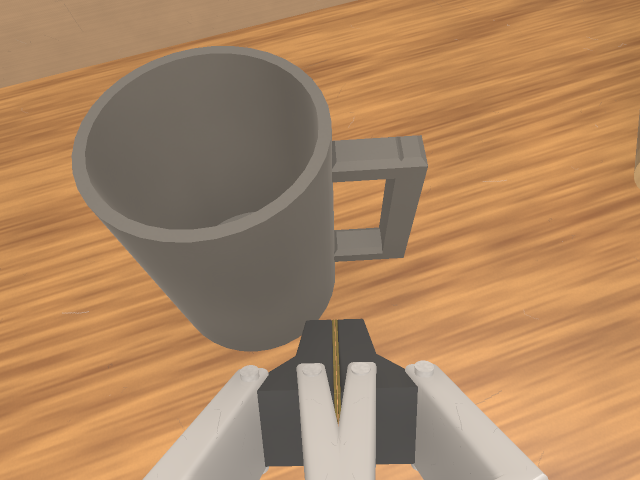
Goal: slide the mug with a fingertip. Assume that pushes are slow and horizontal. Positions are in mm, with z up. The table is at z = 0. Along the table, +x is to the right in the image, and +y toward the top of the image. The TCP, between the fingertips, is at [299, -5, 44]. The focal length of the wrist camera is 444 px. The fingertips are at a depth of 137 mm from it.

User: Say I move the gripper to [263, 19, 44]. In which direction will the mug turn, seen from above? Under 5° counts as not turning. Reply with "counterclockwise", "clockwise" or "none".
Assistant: clockwise

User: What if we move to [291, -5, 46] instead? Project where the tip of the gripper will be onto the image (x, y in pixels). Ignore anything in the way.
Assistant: [310, 351]

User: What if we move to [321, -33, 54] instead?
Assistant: [422, 452]

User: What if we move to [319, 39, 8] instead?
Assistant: [381, 273]
